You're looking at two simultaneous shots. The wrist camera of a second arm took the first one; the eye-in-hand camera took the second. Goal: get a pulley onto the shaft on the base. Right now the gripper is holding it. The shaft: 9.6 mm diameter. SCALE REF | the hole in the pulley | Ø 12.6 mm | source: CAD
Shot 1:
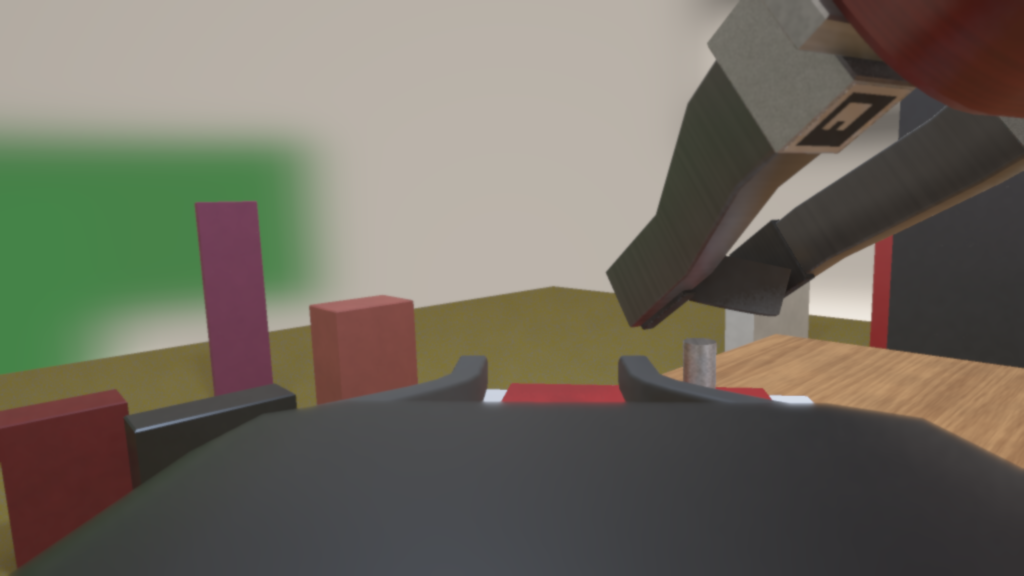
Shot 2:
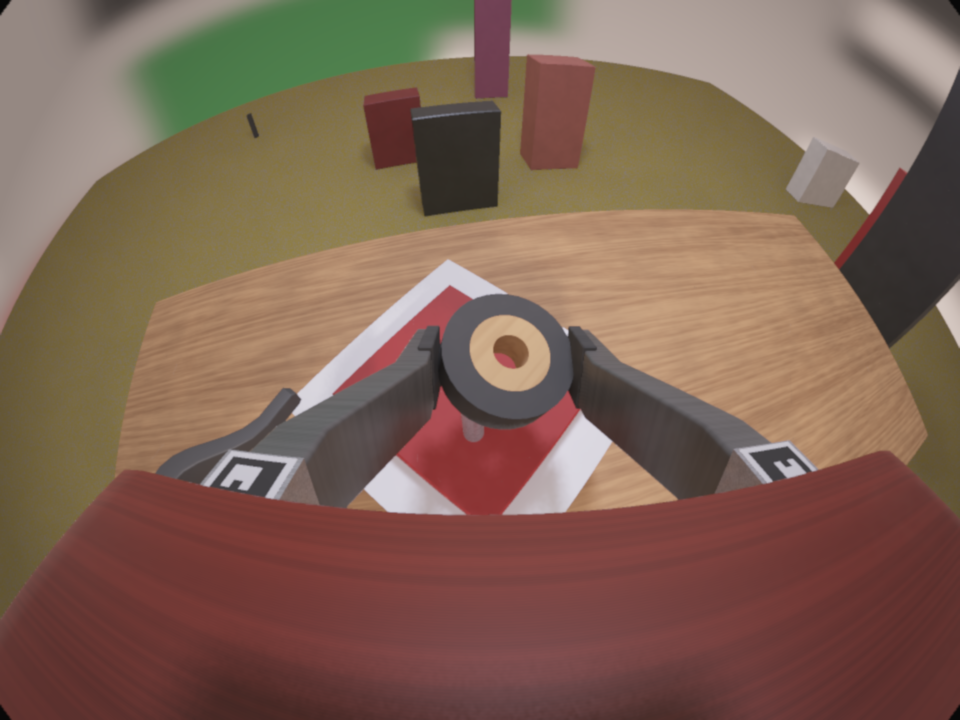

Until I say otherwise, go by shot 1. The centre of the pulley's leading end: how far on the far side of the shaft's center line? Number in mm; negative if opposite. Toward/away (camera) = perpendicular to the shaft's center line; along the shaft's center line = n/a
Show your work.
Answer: Shot 1: bottom at (701, 298), shaft at (699, 341)
Shot 2: bottom at (499, 368), shaft at (472, 403)
Let g be the gap along the axis, d the offset away from shot 1's camera, and s the offset to the right in shot 1
s ≈ 0.4 mm
In shot 1 it looks 13.8 mm out along the axis: 0.97 g + 0.22 d = 13.8
In shot 2 it looks 10.7 mm across the axis (right is positive): 0.76 d + 0.65 s = 10.7
Solving: g = 11.1 mm, d = 13.7 mm
Final answer: 13.7
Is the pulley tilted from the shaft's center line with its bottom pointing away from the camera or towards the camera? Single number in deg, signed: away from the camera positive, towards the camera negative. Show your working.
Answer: If it were straight, the pulley would be seen about 81° from end-on
It's seen about 86° from end-on
Its top leans 86 - 81 = 5° away from the camera, so its bottom points towards the camera
Final answer: -5
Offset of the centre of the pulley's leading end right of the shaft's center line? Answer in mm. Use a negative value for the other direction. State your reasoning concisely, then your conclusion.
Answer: Bottom at (701, 298), shaft at (699, 341)
Gap along the axis ≈ 11.0 mm
Pushed straight on, it lands at (701, 331)
Its miss has a component of 1.3 px right
Scale that way ≈ 3.37 px/mm
Offset = 1.3 / 3.37 = 0.4 mm
Final answer: 0.4
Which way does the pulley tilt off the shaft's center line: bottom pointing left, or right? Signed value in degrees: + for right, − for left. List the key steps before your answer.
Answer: Bottom at (701, 298)
10 mm back along its center line: (709, 267)
If it were straight, that would be at (701, 267)
The difference has a component of 7.2 px right
At about 3.31 px/mm, that's 7.2 / 3.31 = 2.2 mm
Its top leans asin(2.2 / 10) = 13° that way, so its bottom points left
Final answer: -13
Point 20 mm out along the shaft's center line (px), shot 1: (700, 275)
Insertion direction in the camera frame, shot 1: [0.03, 0.99, 0.14]
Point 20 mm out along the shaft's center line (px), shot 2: (471, 379)
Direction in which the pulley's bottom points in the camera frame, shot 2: [-0.21, 0.41, 0.89]
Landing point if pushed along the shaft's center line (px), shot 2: (498, 382)
